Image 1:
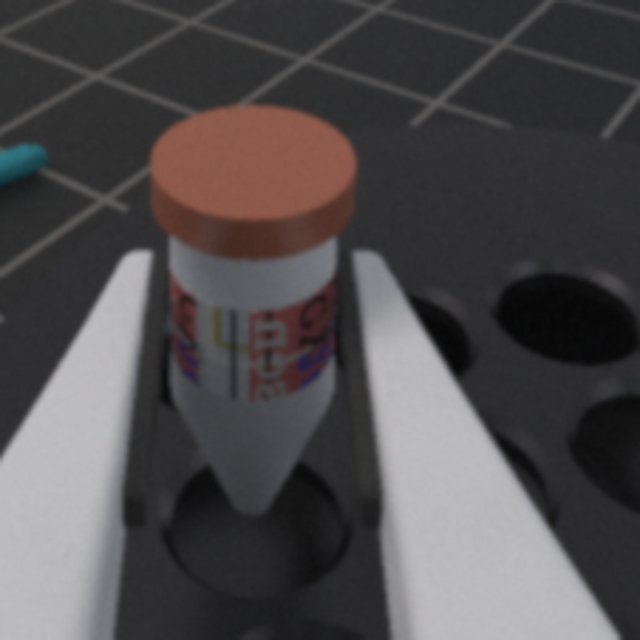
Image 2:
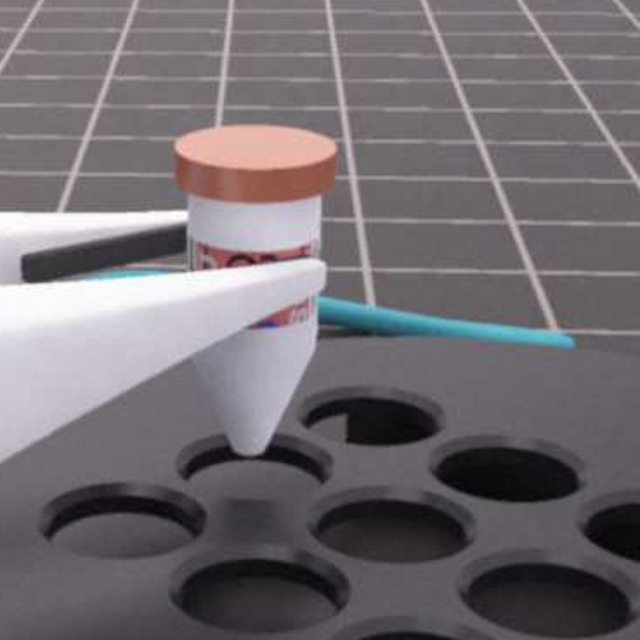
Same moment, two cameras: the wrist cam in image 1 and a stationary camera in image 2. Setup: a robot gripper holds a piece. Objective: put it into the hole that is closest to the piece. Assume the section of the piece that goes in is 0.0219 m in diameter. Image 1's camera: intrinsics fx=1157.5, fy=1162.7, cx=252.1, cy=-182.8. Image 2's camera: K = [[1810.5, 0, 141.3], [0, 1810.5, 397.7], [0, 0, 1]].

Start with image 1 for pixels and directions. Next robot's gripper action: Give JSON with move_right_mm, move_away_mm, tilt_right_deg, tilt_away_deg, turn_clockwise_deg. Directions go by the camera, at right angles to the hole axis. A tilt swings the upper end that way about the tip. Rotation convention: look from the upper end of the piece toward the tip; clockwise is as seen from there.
{"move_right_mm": 0.8, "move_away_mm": 0.8, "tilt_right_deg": 0, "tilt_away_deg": 0, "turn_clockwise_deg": 0}

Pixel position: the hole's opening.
(256, 510)

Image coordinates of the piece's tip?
(251, 498)

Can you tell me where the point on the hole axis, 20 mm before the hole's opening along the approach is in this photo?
(256, 393)

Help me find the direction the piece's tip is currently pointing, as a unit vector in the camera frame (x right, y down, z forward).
[0.00, 0.96, 0.27]

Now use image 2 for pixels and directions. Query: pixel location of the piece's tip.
(248, 448)

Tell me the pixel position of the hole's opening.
(254, 463)

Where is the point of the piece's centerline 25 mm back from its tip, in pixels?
(251, 314)

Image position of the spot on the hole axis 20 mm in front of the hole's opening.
(256, 357)

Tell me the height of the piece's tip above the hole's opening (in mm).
3

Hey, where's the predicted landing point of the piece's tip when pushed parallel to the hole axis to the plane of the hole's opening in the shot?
(248, 463)

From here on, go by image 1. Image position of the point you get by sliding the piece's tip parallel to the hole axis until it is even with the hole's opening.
(251, 514)
